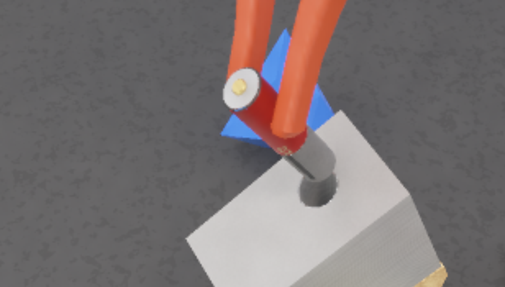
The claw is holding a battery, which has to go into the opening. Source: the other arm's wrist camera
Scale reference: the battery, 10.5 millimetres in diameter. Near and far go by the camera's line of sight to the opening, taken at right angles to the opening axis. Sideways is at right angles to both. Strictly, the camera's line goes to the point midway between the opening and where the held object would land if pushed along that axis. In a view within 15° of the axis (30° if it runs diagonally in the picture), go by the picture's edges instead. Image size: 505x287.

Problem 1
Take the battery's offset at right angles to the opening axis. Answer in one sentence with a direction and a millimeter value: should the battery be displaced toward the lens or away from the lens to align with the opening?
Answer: It should be displaced 2 mm toward the lens.
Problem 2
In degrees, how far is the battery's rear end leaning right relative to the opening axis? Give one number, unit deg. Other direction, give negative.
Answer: -7
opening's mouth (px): [317, 187]
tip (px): [319, 165]
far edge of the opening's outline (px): [307, 173]
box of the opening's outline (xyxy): [298, 168, 337, 206]
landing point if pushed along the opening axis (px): [325, 174]
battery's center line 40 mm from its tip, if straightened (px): [264, 81]
